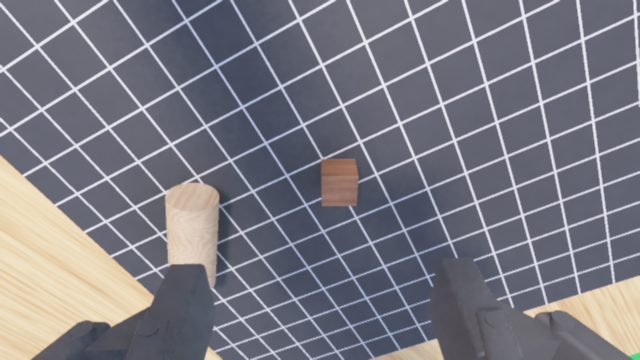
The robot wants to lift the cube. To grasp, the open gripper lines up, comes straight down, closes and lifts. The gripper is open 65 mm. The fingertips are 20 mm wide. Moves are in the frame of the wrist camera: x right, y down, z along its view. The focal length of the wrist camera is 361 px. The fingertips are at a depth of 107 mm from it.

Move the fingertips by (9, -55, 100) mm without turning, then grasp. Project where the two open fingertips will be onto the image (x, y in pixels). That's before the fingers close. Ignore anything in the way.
(280, 140) and (394, 138)

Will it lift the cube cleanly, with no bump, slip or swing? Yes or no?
No

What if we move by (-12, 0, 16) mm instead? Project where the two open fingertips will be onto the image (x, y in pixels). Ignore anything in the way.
(190, 276) and (382, 272)

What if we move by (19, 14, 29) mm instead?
(284, 305) and (458, 301)

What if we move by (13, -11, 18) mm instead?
(265, 242) and (453, 238)

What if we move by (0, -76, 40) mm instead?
(241, 72) and (401, 69)
